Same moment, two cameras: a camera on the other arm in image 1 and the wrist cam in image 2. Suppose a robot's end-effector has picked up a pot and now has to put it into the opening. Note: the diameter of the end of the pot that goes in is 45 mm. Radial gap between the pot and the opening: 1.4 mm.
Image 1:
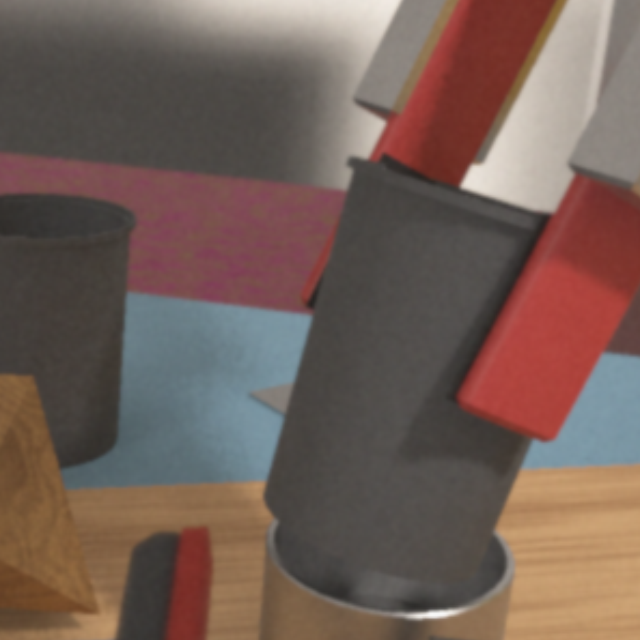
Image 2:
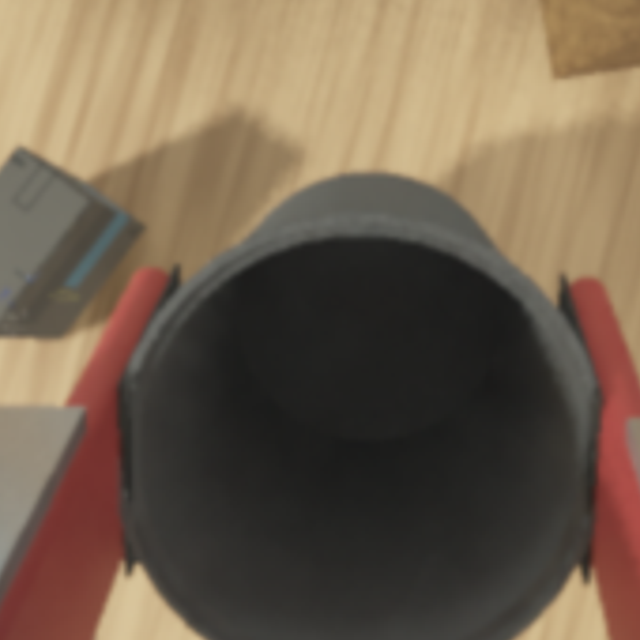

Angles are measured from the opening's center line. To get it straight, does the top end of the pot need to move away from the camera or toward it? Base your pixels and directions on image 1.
Toward
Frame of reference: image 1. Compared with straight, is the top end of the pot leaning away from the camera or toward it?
Away
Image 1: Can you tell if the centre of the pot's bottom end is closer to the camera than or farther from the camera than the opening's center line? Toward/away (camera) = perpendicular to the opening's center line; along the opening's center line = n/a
closer
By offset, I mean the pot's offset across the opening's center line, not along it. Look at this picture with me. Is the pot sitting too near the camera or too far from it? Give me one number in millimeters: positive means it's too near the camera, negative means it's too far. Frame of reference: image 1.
+5 mm
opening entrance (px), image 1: (389, 544)
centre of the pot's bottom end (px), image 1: (370, 527)
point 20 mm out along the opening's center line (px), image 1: (399, 456)
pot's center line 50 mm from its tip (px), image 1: (452, 291)
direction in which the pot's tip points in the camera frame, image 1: [-0.29, 0.93, 0.21]
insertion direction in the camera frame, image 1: [-0.06, 0.93, 0.35]
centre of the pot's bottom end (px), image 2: (369, 309)
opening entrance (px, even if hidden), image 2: (379, 349)
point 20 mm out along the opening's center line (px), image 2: (377, 348)
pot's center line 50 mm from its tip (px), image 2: (363, 405)
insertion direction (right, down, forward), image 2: [-0.01, 0.16, 0.99]
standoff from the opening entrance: 6 mm
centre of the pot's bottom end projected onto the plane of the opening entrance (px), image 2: (370, 310)
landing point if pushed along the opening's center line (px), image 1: (367, 553)
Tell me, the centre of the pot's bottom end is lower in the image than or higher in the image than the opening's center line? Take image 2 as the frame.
higher
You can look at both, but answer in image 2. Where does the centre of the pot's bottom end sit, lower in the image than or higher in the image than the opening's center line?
higher
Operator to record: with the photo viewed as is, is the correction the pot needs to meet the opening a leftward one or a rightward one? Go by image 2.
Rightward
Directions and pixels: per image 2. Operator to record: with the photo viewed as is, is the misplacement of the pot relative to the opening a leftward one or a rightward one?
Leftward
